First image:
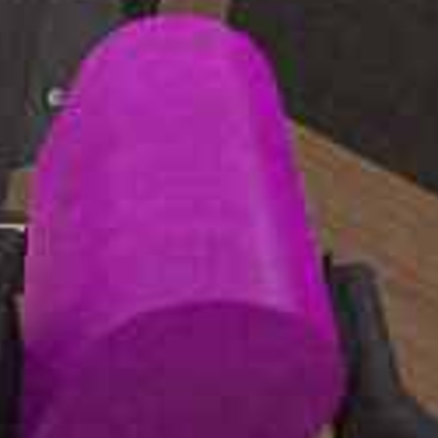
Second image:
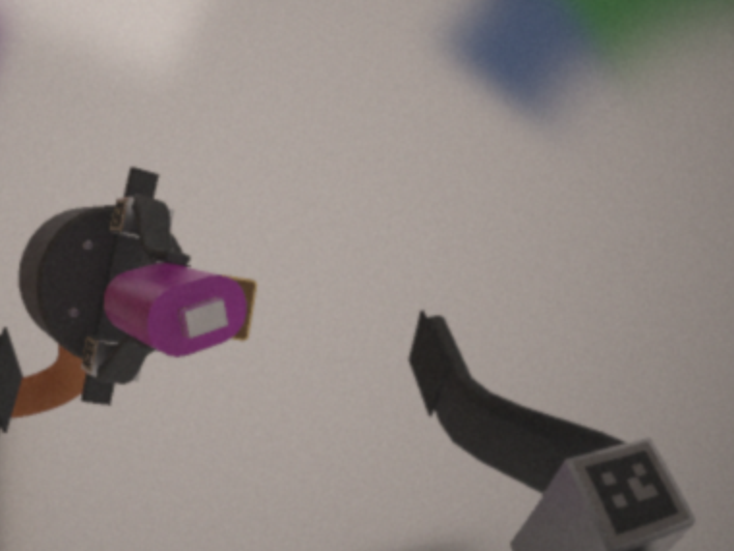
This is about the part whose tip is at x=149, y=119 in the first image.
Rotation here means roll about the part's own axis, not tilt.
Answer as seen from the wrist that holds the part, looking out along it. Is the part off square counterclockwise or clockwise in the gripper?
clockwise

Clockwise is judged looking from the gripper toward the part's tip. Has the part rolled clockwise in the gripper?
yes

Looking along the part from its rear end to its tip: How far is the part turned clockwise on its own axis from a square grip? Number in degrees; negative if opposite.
26.0

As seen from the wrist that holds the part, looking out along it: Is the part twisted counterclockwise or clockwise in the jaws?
clockwise
